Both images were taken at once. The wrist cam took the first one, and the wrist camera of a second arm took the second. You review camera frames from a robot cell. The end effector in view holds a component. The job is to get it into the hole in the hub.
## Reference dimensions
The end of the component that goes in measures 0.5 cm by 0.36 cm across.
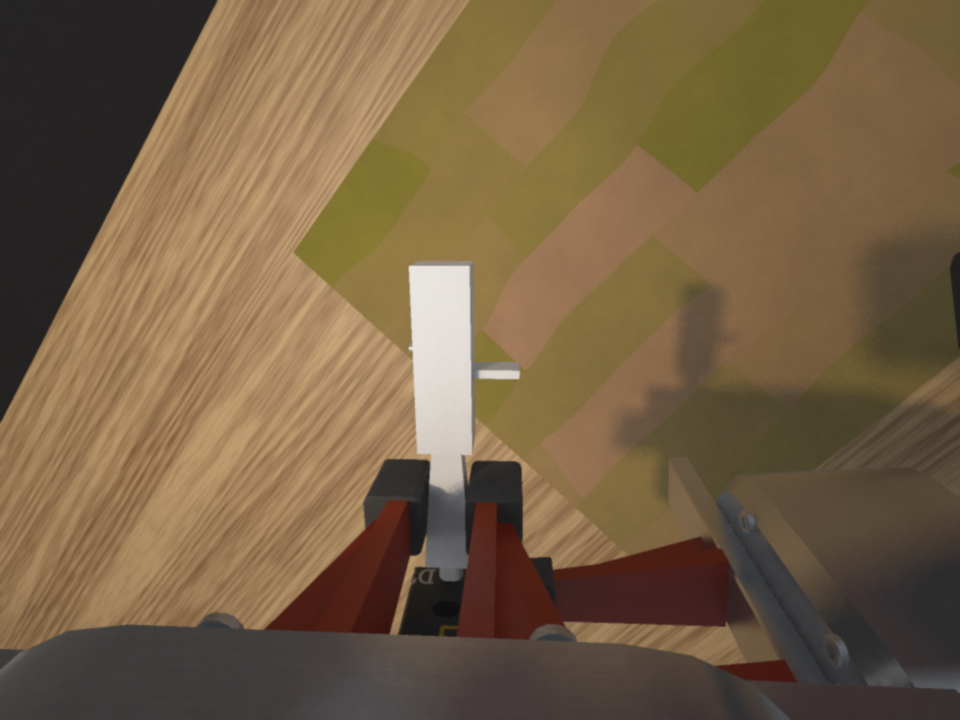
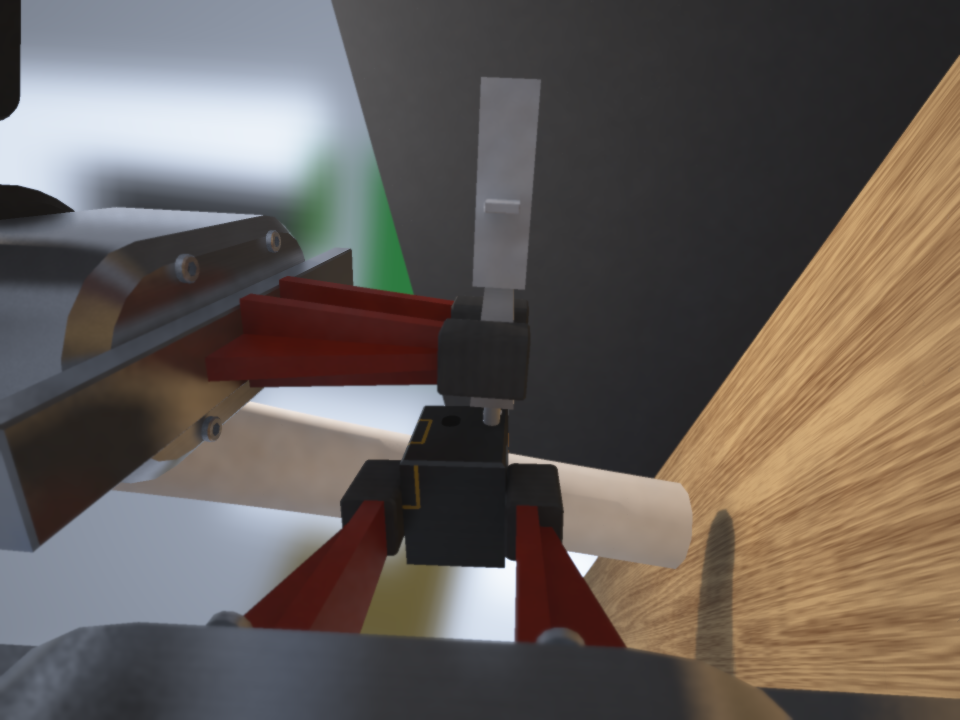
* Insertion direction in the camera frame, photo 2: [0.01, 0.94, 0.34]

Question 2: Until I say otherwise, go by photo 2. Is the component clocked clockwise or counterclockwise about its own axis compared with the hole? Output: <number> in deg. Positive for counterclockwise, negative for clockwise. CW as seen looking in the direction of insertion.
0.2
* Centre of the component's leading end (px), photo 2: (491, 420)

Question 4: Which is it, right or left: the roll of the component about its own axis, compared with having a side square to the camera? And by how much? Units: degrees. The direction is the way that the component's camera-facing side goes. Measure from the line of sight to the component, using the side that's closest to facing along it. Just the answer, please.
Left, 1.4°
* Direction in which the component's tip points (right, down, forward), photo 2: [-0.05, 0.93, 0.35]

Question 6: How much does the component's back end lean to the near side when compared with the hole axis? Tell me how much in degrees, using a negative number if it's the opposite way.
1.1
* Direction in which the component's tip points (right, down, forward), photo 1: [0.01, 0.96, 0.27]
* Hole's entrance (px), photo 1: (446, 608)
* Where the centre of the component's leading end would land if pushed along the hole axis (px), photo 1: (451, 576)
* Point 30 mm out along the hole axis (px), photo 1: (438, 478)

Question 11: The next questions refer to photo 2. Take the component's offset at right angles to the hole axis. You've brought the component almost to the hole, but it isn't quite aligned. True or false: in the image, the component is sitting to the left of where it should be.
False

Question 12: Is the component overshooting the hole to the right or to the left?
right

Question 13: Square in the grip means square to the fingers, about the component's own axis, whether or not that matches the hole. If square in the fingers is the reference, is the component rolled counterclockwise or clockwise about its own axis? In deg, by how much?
0.0°
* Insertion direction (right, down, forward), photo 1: [0.03, 0.95, 0.32]
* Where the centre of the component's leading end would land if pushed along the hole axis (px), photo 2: (491, 421)

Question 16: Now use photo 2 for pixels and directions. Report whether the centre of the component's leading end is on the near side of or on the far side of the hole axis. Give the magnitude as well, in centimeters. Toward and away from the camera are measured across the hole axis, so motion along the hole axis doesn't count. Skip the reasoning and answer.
Near side, 0.1 cm

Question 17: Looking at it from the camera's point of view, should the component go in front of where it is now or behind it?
behind

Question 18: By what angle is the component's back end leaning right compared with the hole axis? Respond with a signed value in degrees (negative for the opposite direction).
3.3
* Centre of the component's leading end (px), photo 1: (451, 575)
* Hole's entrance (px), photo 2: (451, 421)

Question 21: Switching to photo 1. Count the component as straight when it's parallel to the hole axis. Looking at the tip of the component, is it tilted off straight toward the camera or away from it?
Toward

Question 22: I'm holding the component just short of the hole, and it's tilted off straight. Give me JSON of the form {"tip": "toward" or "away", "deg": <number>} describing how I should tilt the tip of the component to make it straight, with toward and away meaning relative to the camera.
{"tip": "away", "deg": 3.3}
